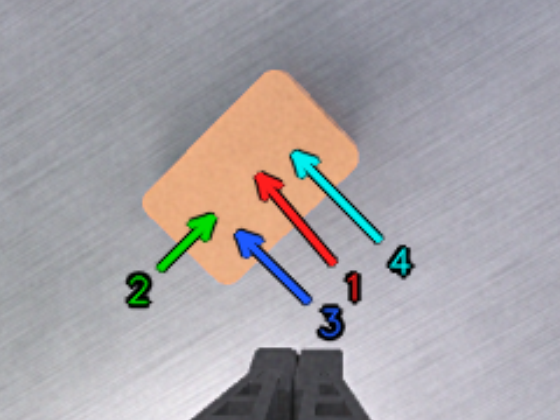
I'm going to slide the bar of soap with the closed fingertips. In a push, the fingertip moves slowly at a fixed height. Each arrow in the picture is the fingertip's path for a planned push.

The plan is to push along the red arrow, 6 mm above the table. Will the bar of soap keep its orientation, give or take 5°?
Yes.
